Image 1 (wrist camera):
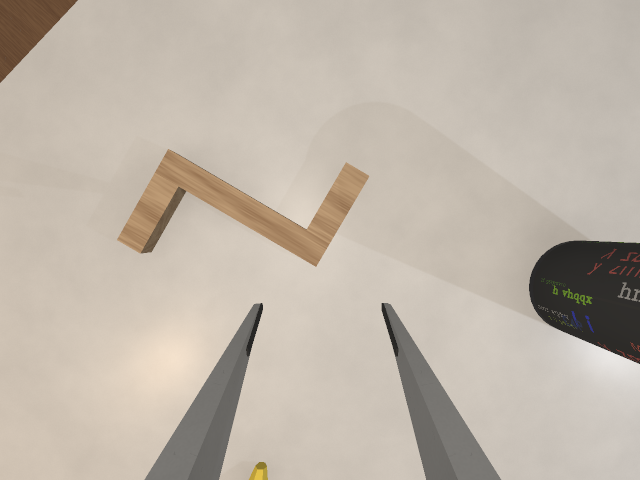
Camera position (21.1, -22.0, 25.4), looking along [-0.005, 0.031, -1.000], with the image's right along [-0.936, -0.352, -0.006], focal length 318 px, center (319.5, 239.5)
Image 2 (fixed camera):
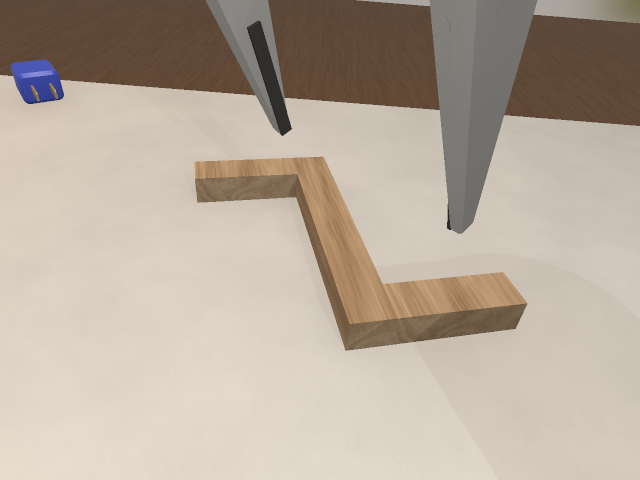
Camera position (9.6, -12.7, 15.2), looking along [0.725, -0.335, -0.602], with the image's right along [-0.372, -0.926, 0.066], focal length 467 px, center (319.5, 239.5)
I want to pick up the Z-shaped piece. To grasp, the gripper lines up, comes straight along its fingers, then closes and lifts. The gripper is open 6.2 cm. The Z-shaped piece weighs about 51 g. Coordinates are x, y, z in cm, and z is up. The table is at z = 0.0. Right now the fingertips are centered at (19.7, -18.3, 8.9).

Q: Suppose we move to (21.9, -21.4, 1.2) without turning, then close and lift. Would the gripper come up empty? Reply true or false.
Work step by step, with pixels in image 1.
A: Open fingertips: (267, 234) and (349, 233)
Their height above the table: 1.2 cm
Way in: a finger hits the Z-shaped piece at (266, 237).
Answer: true
